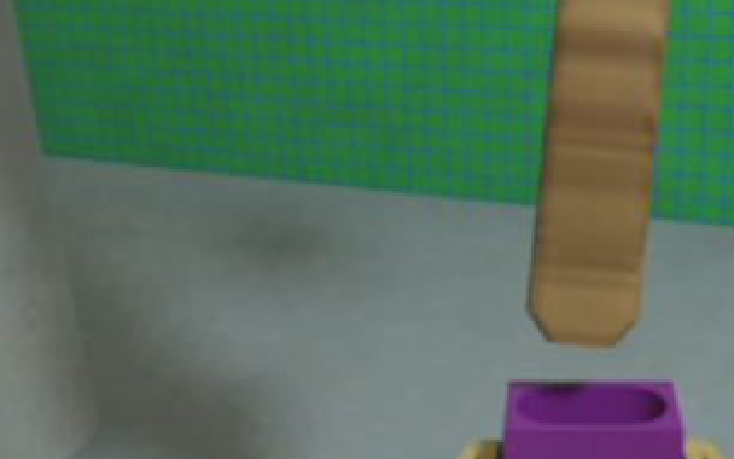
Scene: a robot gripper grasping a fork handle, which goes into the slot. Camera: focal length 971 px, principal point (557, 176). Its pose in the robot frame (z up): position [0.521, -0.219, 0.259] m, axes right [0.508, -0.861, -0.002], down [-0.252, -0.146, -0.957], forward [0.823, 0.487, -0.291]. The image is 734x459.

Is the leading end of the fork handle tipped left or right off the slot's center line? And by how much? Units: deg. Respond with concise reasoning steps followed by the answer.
Leading end at (579, 343)
30 mm back along its center line: (599, 135)
If it were straight, that would be at (580, 138)
The difference has a component of 19.1 px right
At about 7.18 px/mm, that's 19.1 / 7.18 = 2.7 mm
Its back end leans asin(2.7 / 30) = 5° that way, so its leading end points left
Answer: 5 degrees left
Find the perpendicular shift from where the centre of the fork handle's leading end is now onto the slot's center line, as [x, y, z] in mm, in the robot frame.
[0.8, -1.7, 0.0]
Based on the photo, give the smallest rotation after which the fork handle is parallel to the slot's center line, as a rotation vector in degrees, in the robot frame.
[2, -15, 0]
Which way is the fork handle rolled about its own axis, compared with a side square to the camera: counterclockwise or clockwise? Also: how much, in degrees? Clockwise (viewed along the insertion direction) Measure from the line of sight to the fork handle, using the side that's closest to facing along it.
1 degree counterclockwise
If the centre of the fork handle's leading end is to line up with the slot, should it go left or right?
right
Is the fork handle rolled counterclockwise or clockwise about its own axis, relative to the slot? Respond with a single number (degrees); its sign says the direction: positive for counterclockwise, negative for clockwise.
-2
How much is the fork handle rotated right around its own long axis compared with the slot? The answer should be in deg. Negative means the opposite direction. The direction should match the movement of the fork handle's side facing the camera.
-2
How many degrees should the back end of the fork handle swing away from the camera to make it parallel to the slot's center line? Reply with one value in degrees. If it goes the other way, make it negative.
-14
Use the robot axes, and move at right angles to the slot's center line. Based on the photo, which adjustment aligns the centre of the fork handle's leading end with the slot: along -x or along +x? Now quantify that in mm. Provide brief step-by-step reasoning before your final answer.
Move right ≈ 1.9 mm, along [0.48, -0.88, 0.00]
Move farther from the camera ≈ -0.1 mm, along [0.88, 0.48, -0.05]
x: 1.9 × 0.48 + -0.1 × 0.88 = 0.8 mm
Answer: 0.8 mm +x
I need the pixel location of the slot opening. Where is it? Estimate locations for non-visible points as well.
(591, 404)
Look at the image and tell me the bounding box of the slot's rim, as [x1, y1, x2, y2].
[516, 385, 667, 424]
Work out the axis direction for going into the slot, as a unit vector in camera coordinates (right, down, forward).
[0.00, 0.97, 0.24]
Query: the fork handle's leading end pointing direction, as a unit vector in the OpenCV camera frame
[-0.10, 1.00, 0.00]
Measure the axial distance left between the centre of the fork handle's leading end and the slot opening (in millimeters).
9.4
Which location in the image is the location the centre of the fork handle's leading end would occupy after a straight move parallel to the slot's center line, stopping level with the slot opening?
(578, 403)
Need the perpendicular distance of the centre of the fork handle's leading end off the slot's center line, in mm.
1.9
